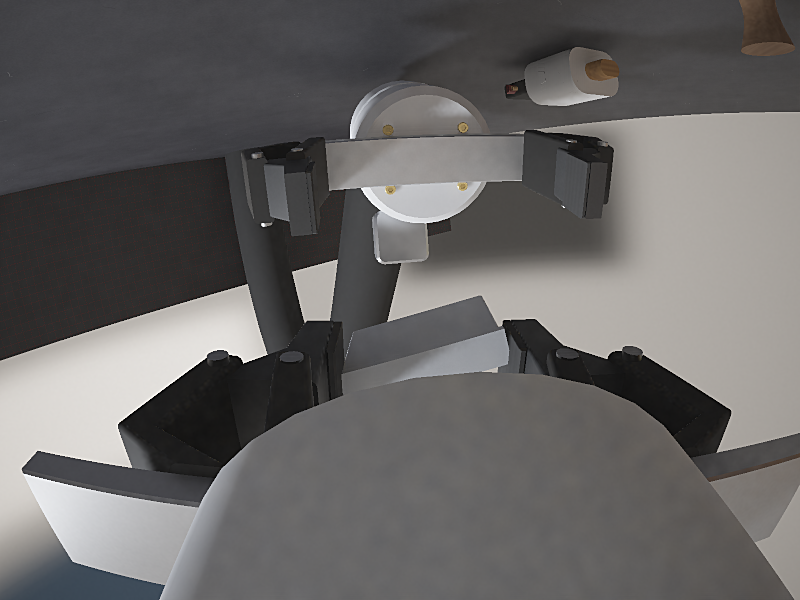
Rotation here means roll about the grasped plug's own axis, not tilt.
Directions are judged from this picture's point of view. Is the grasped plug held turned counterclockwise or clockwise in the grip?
Counterclockwise
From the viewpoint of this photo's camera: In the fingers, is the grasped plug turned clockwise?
No
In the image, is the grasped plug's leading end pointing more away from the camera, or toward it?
Away
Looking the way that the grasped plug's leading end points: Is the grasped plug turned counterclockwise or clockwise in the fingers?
Counterclockwise
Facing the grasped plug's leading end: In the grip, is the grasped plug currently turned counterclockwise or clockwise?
Clockwise
